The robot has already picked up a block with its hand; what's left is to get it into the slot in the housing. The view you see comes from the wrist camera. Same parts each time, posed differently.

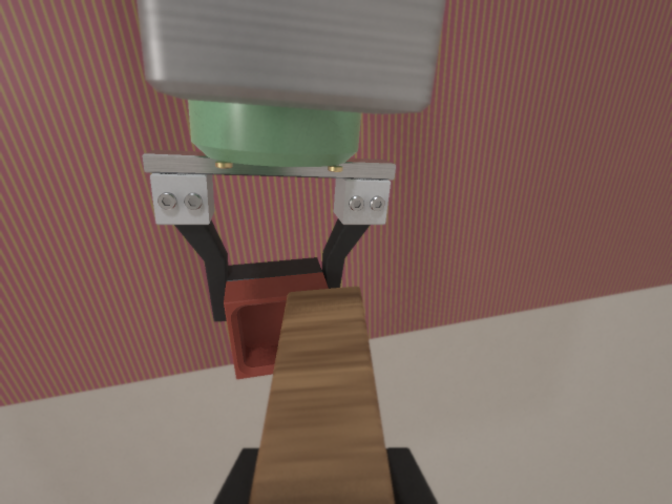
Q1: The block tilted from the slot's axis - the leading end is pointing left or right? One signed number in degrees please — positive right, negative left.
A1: 11
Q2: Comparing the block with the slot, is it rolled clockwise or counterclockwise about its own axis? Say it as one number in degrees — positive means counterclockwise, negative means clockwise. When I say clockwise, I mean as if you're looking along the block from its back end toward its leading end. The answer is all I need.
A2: 6
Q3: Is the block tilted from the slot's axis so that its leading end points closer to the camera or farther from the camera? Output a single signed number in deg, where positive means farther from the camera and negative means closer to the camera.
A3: 1
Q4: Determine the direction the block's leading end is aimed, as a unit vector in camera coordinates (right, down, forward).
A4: [-0.01, -0.45, 0.89]

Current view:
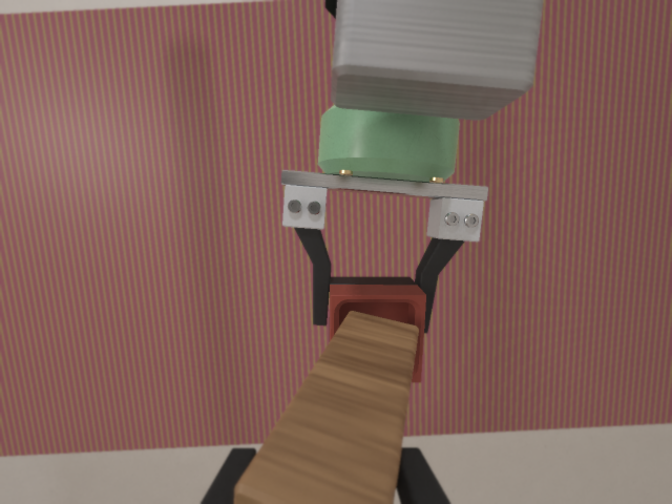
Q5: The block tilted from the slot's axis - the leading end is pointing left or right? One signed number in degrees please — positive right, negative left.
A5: 18
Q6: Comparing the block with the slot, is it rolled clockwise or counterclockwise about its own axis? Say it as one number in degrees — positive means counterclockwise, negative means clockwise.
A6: -6
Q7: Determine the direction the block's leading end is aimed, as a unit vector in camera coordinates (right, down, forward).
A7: [0.31, -0.21, 0.93]

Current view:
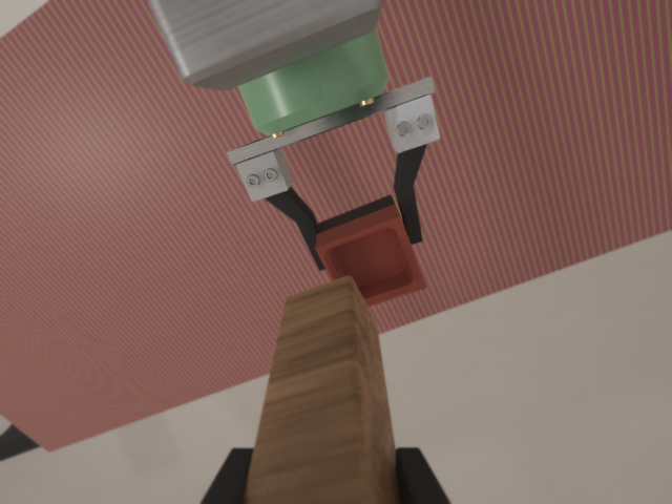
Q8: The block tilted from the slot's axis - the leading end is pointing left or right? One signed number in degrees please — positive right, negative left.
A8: 0
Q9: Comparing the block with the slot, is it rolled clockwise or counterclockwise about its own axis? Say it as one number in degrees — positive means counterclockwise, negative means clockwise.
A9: 1
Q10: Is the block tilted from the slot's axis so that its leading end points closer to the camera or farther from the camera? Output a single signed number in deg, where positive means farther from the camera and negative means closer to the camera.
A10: -2
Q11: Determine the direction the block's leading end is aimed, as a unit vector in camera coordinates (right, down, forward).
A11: [0.02, -0.49, 0.87]

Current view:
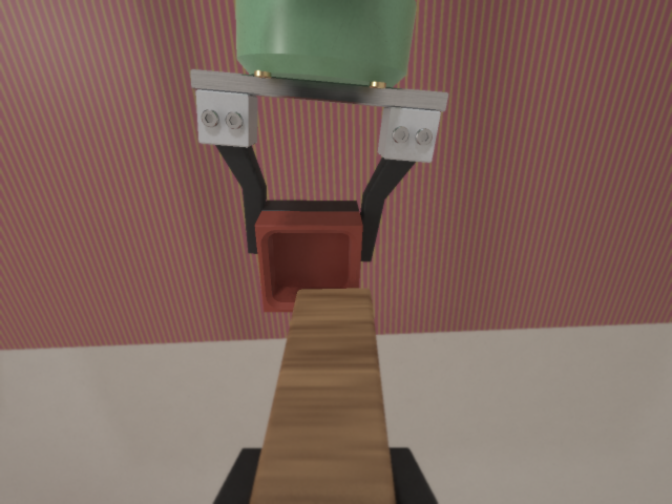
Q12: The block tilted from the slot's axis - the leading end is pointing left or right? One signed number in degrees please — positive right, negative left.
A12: 3
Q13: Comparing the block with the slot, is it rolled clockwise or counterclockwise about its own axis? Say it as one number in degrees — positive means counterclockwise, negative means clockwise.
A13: 4
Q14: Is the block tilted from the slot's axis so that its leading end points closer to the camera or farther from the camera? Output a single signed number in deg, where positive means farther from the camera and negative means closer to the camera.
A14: 0
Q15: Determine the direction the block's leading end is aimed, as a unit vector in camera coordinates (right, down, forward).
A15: [0.04, -0.45, 0.89]

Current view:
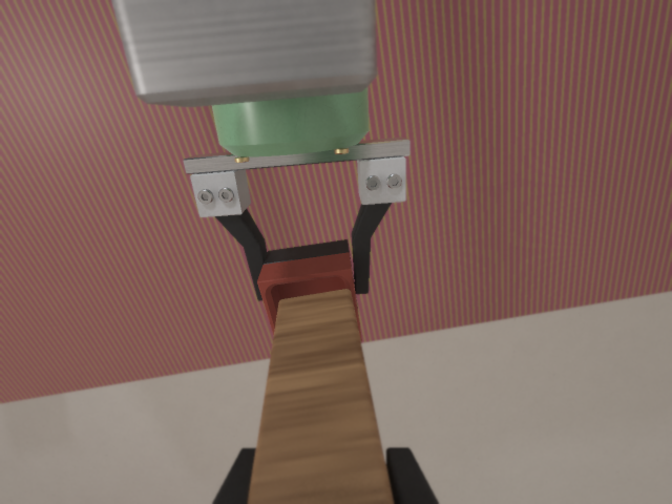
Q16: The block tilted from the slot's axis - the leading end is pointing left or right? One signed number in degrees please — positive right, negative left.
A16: -2
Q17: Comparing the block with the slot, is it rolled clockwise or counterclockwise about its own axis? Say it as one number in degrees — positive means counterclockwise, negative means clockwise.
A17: 0
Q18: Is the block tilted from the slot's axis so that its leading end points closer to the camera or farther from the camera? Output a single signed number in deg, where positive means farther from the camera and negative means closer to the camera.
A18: 3
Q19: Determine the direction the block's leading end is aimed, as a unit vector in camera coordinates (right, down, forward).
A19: [-0.05, -0.41, 0.91]

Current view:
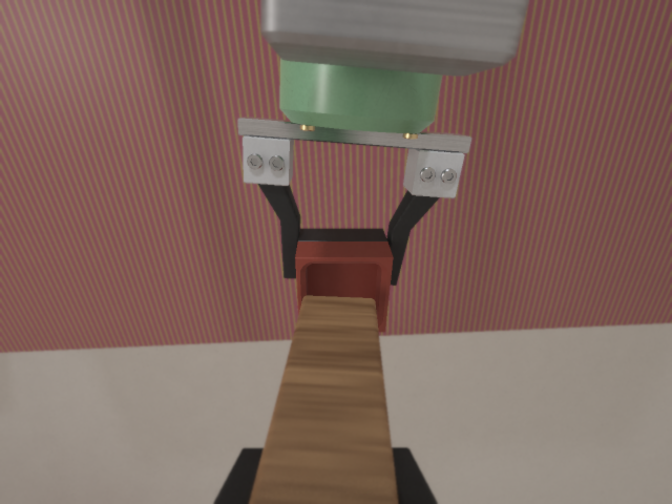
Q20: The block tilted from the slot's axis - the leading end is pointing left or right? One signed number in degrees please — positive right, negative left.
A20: 4
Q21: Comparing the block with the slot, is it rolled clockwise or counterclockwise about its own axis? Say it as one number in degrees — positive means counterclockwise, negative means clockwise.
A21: 0
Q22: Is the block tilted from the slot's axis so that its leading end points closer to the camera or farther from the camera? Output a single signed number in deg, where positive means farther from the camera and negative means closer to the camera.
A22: 6
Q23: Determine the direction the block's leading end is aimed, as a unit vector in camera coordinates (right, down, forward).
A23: [0.06, -0.38, 0.92]

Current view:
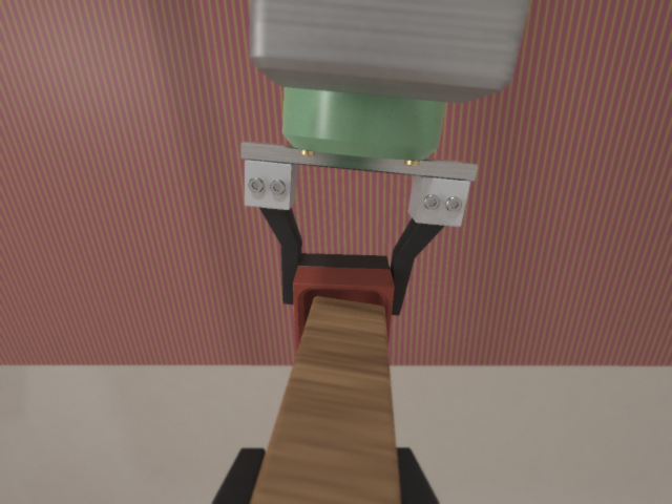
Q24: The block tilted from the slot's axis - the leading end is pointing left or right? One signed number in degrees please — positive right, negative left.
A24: 3
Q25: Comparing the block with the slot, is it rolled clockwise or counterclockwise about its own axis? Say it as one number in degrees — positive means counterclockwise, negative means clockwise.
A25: -5
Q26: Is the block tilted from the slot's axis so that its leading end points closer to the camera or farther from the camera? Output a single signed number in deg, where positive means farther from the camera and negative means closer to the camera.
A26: 3
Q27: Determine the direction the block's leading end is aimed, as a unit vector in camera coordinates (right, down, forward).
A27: [0.11, -0.35, 0.93]

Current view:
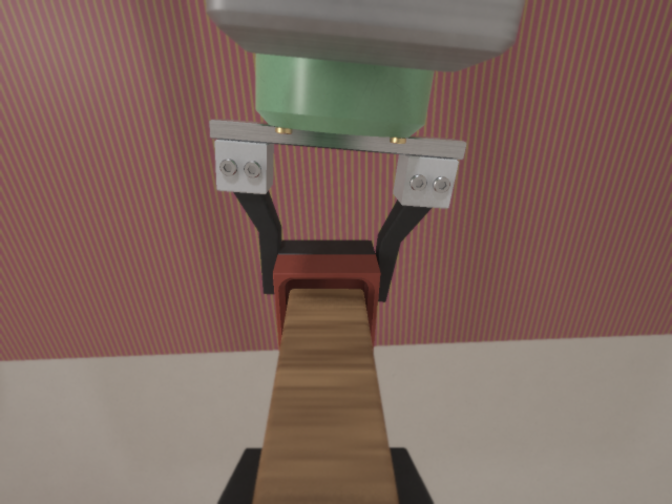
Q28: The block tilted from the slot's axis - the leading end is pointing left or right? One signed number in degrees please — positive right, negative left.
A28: 0
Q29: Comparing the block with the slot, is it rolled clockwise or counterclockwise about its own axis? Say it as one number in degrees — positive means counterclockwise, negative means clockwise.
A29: 0
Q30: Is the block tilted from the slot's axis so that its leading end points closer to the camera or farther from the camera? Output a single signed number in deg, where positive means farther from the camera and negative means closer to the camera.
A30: 0
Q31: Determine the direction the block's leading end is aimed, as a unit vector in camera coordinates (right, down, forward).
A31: [-0.01, -0.45, 0.89]
